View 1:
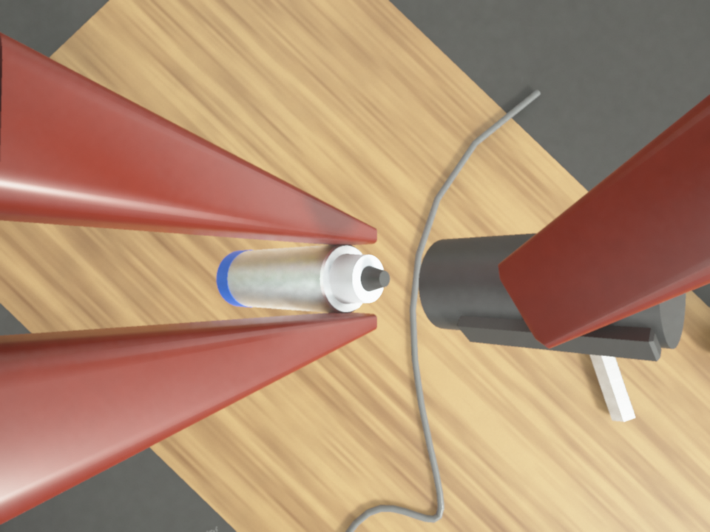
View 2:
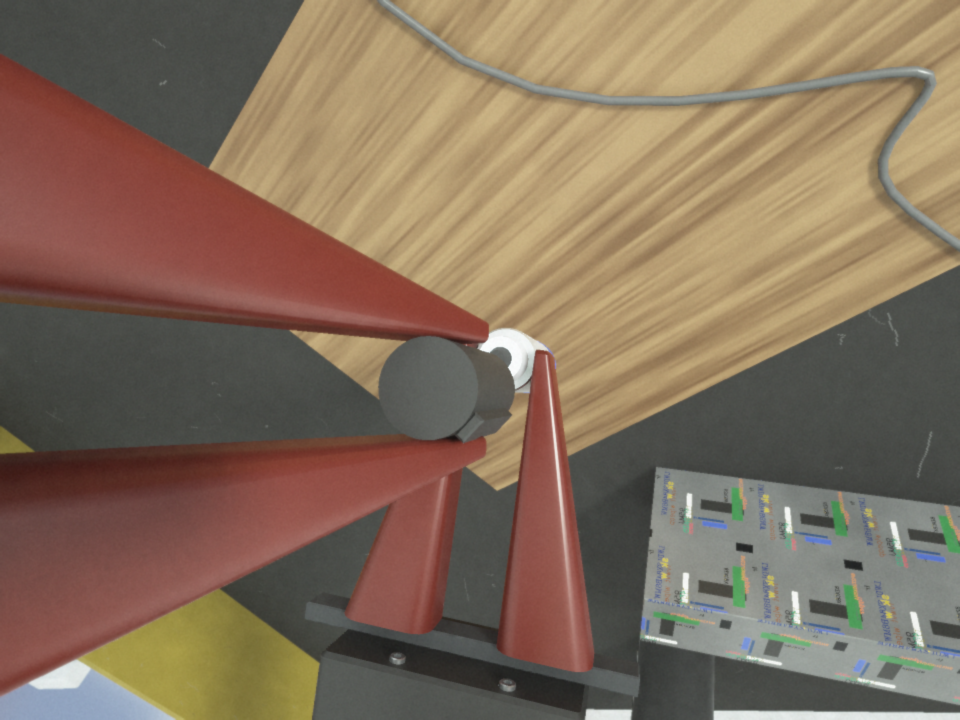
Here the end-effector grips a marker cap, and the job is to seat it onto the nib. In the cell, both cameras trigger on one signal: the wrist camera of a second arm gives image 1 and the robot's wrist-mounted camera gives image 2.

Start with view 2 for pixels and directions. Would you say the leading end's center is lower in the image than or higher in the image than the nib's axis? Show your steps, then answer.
Leading end at [476, 389], nib at [496, 357]
Gap along the axis ≈ 26.3 mm
Pushed straight on, it lands at [495, 389]
Its miss has a component of 32.0 px down in the image
Scale that way ≈ 3.28 px/mm
Offset = 32.0 / 3.28 = 9.8 mm
Final answer: lower
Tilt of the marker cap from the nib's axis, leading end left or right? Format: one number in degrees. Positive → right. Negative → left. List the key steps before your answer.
Leading end at [476, 389]
30 mm back along its center line: [446, 388]
If it were straight, that would be at [446, 388]
The difference has a component of 0.0 px left
At about 4.38 px/mm, that's 0.0 / 4.38 = 0.0 mm
Its tail end leans asin(0.0 / 30) = 0° that way
Final answer: 0
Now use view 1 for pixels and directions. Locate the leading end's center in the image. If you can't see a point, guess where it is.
[444, 283]
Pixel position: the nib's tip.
[384, 278]
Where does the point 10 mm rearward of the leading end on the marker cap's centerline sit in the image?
[483, 284]
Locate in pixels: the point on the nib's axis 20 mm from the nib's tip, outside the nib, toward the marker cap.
[444, 278]
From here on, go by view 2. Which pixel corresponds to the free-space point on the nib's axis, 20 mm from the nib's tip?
[482, 353]
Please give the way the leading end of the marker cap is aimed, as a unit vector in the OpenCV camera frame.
[0.22, 0.05, 0.98]
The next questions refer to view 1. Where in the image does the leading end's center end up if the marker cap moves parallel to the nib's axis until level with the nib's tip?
[361, 283]
